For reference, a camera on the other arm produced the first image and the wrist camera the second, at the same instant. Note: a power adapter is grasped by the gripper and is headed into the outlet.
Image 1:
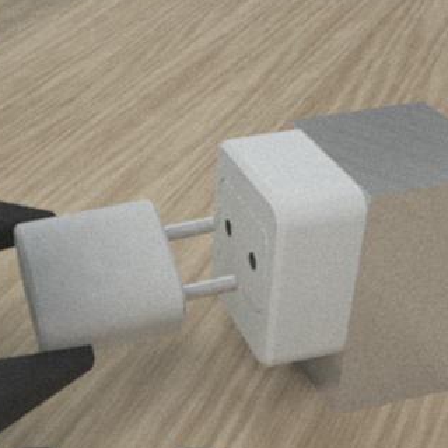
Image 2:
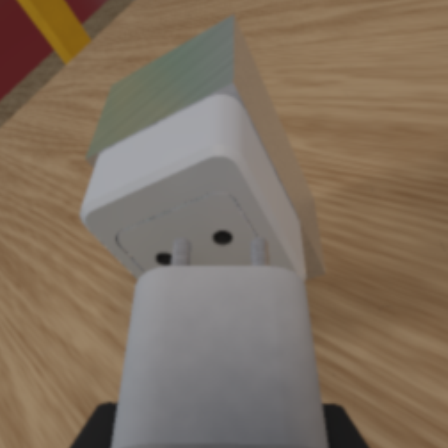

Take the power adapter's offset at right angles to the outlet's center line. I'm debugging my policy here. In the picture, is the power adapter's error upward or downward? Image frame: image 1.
Downward

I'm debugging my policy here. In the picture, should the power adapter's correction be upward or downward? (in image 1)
Upward

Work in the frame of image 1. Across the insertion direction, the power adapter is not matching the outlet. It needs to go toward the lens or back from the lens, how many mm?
Back from the lens, 14.6 mm.

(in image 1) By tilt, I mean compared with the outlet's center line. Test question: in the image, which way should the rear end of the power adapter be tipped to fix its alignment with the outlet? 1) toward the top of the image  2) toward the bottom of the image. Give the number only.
1

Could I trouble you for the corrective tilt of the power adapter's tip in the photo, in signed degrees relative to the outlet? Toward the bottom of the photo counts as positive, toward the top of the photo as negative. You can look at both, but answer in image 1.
+2°
